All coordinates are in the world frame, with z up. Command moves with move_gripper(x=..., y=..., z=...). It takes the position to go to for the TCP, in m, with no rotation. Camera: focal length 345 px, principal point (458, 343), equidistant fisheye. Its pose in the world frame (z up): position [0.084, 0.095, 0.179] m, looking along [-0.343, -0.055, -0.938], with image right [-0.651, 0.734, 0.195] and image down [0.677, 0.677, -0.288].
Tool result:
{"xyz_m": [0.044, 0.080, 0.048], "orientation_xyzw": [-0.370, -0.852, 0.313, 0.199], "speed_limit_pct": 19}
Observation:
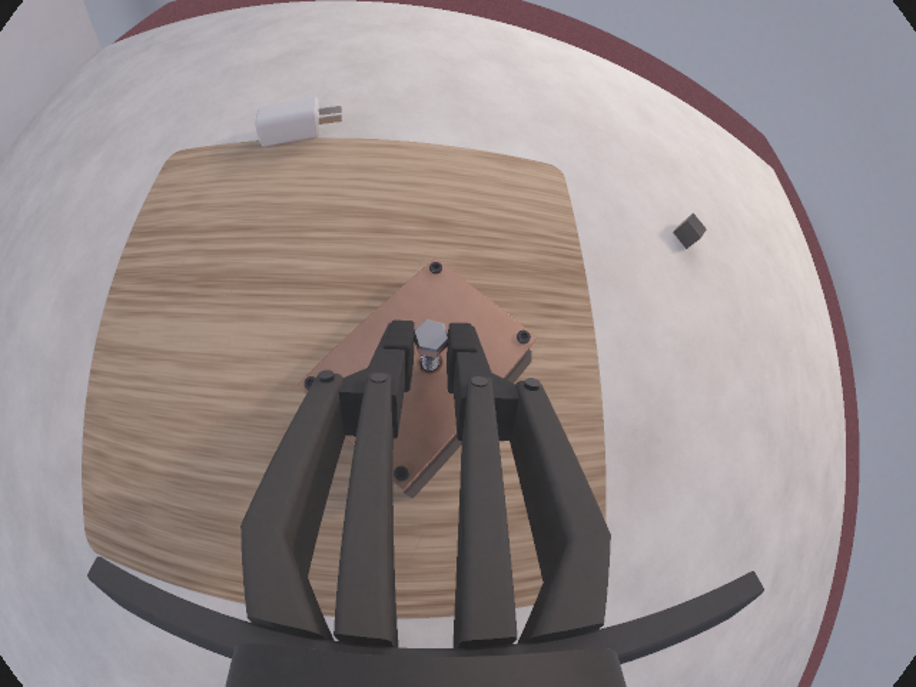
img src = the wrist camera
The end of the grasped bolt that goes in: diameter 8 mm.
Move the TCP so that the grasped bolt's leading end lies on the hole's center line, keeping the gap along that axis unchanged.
move_gripper(x=0.043, y=0.079, z=0.048)
